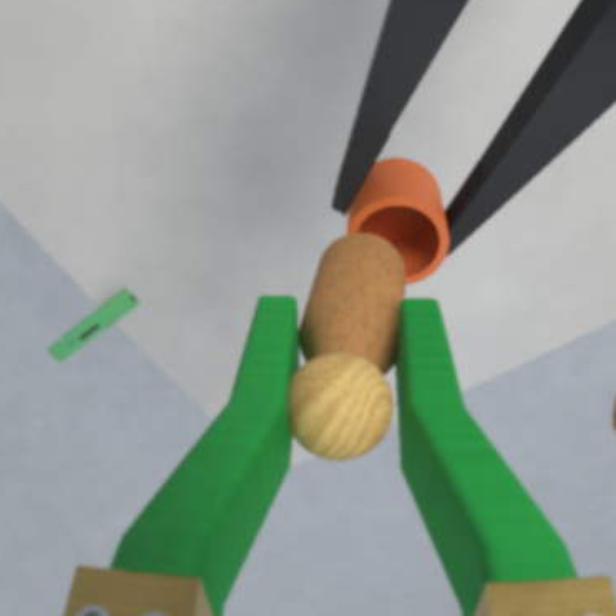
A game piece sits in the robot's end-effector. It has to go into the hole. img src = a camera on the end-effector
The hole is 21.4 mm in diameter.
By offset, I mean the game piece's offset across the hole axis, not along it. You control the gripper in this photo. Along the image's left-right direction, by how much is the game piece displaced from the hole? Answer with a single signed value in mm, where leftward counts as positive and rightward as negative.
+8.9 mm
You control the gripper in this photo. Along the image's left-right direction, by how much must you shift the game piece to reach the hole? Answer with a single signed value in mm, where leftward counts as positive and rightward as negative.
-8.9 mm
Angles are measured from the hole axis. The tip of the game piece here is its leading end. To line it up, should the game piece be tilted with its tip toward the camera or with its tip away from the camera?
Tilt it 8° with its tip toward the camera.
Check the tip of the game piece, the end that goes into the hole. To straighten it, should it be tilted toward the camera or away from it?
Toward the camera
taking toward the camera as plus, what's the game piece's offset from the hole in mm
-2.9 mm
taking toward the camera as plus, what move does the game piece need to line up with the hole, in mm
+2.9 mm
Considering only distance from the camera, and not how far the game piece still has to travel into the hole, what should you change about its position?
Move it closer to the camera
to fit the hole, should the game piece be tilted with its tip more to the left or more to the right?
left
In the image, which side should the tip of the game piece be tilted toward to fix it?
Left
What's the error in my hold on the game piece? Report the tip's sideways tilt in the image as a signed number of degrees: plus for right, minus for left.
3°
